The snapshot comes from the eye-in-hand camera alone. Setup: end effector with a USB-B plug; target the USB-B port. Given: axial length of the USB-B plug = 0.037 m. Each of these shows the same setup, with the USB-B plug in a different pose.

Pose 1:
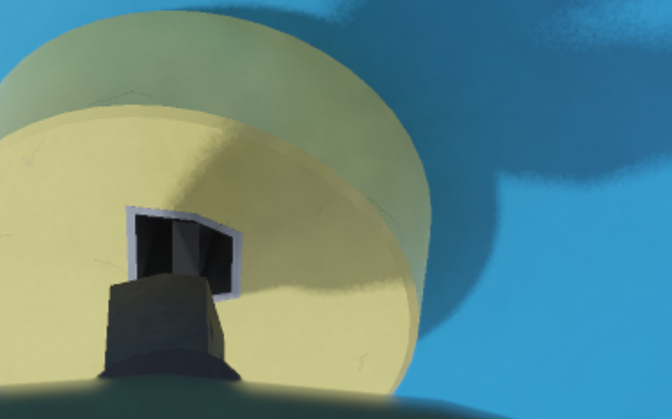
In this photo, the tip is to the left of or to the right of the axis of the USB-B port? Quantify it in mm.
0 mm

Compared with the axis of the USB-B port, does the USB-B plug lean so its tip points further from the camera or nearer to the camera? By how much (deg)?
12 deg further

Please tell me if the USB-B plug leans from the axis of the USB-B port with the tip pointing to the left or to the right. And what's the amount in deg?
8 deg left

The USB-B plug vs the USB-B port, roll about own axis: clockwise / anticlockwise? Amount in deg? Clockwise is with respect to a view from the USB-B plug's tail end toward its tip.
16 deg anticlockwise

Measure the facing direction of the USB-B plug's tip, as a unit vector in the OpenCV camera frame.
[0.07, -0.61, 0.79]

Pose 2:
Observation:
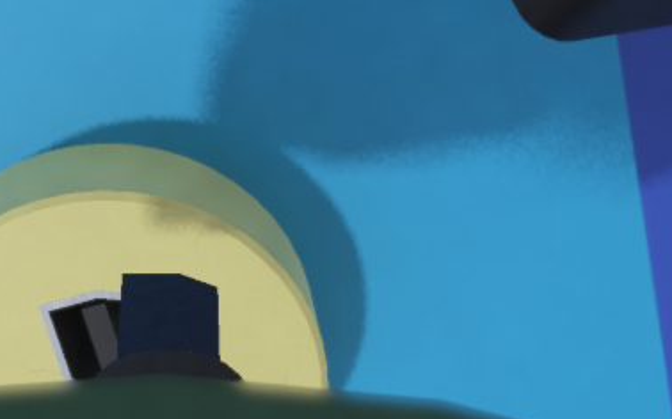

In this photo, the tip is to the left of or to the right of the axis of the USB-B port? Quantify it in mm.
6 mm right

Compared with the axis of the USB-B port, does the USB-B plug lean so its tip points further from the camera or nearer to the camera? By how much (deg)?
9 deg nearer

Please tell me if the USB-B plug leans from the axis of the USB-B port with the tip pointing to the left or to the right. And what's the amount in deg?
2 deg right

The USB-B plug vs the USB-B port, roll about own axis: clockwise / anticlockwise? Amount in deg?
16 deg clockwise

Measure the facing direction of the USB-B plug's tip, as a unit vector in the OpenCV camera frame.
[0.07, -0.61, 0.79]

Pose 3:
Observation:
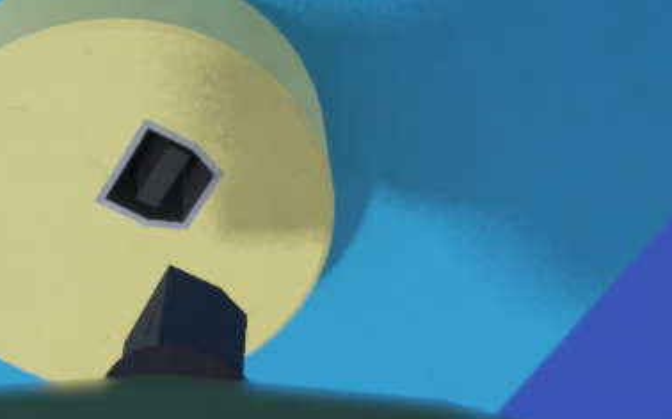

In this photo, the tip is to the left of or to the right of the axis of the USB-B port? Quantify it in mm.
2 mm right

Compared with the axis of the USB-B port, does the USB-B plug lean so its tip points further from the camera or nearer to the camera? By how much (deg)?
2 deg further

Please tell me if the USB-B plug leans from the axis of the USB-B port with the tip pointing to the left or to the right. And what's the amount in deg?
4 deg right

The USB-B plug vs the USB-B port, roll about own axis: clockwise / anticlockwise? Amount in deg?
3 deg anticlockwise

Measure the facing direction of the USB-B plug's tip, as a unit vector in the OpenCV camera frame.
[0.14, -0.58, 0.80]

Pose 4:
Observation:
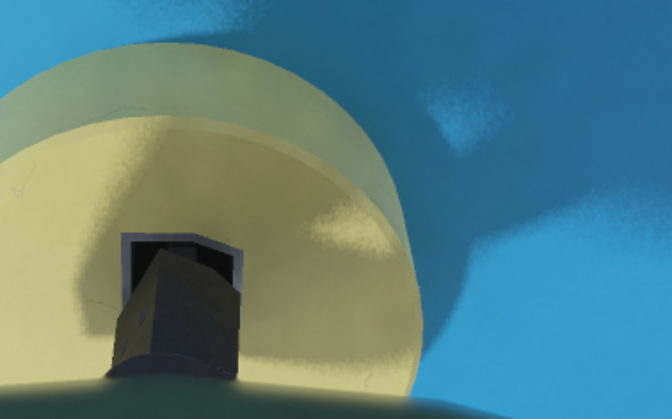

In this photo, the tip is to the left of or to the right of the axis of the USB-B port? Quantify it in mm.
0 mm

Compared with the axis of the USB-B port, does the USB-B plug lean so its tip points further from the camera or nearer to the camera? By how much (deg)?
7 deg nearer

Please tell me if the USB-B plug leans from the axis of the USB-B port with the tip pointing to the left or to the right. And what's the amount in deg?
3 deg right

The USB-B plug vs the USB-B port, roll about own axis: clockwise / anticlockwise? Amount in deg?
25 deg clockwise

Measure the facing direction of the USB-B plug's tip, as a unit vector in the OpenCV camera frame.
[0.11, -0.71, 0.70]

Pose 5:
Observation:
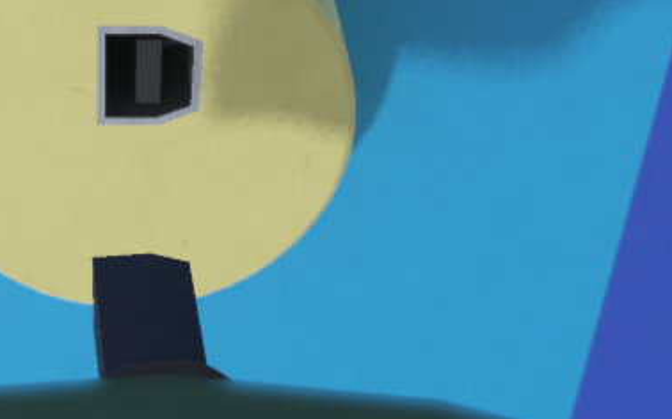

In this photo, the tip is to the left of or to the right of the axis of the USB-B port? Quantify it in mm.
1 mm left

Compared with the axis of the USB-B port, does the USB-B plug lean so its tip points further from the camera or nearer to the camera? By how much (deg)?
9 deg nearer

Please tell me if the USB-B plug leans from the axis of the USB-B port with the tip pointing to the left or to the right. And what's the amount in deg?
4 deg left

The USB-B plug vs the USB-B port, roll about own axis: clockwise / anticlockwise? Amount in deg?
1 deg anticlockwise

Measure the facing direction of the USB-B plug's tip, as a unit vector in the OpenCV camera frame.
[-0.06, -0.77, 0.64]

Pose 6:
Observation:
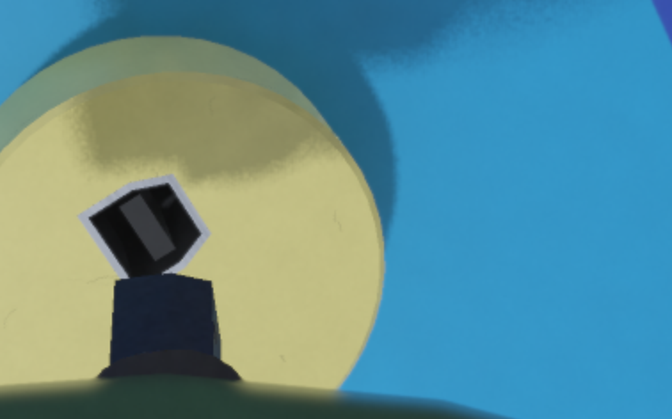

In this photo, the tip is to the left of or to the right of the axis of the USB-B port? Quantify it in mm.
1 mm left

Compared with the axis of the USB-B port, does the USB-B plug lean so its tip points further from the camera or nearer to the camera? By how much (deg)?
7 deg nearer

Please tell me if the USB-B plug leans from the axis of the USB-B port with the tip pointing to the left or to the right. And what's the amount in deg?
11 deg right

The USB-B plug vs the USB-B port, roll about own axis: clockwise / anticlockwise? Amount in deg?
22 deg clockwise

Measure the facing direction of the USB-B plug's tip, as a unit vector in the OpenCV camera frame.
[0.07, -0.61, 0.79]
